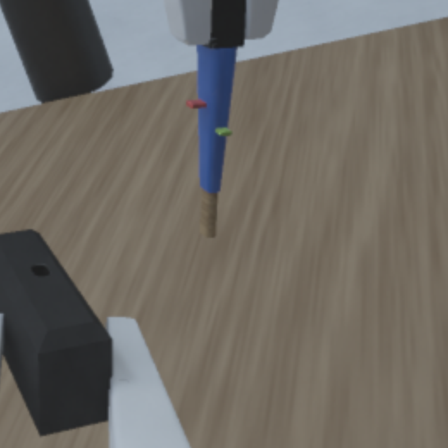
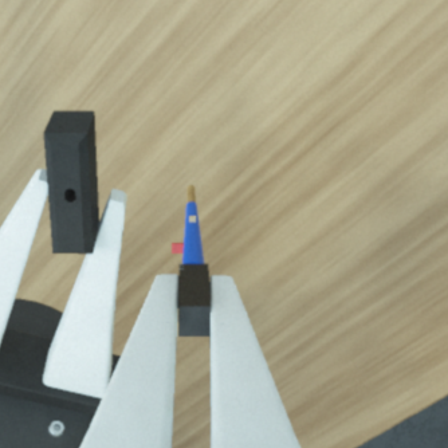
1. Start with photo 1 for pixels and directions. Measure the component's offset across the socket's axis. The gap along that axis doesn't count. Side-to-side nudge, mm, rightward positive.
-29.4 mm
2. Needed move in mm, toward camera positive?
14.7 mm
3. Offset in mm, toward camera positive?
-14.7 mm
